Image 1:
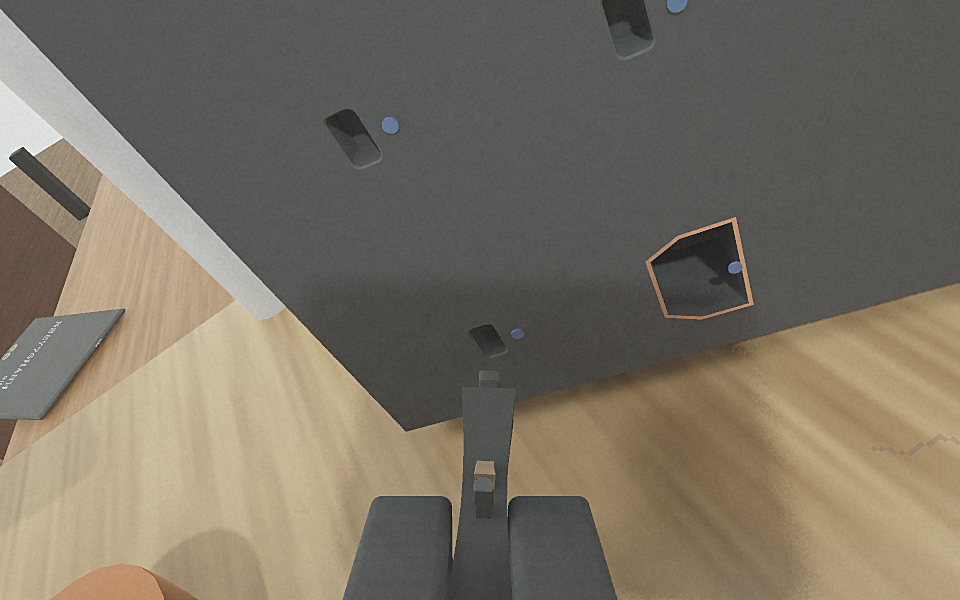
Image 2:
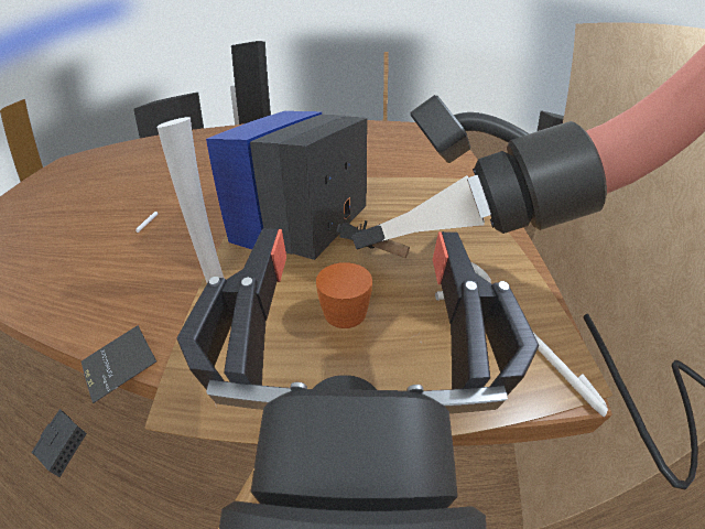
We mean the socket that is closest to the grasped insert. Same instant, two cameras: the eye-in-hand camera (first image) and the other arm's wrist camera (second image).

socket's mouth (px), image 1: [488, 341]
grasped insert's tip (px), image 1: [489, 382]
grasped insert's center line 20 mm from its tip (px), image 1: [484, 509]
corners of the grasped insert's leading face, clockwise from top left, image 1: [479, 369], [500, 370], [499, 393], [479, 393]
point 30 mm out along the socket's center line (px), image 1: [493, 515]
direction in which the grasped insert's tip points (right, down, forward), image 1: [0.05, -0.76, 0.65]
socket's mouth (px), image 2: [329, 226]
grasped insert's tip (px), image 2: [338, 228]
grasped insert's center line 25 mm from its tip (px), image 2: [365, 237]
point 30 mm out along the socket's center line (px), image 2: [362, 234]
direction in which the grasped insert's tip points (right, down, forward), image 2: [-0.86, -0.34, 0.37]
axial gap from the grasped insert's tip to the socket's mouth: 8.5 mm
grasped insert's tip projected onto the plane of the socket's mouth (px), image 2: [329, 226]
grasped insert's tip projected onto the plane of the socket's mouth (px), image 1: [488, 340]
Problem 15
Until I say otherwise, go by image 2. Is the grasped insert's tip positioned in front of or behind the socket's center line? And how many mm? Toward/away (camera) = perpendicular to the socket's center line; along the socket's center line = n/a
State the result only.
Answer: 0.1 mm in front
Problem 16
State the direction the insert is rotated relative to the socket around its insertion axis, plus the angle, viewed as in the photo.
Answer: clockwise, 24°
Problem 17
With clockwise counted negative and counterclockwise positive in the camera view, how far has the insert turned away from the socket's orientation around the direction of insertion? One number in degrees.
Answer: -24°
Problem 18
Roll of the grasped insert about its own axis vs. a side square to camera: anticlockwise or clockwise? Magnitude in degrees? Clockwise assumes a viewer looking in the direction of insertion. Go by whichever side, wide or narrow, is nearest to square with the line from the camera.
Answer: Can't tell exactly from this view: probably between 18° clockwise and 46° anticlockwise. I'd look again from closer, or from another side.
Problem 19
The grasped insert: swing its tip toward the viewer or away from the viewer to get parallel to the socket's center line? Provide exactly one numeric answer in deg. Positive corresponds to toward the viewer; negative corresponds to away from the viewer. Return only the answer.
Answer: 2
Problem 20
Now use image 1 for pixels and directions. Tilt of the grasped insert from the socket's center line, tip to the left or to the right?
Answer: right
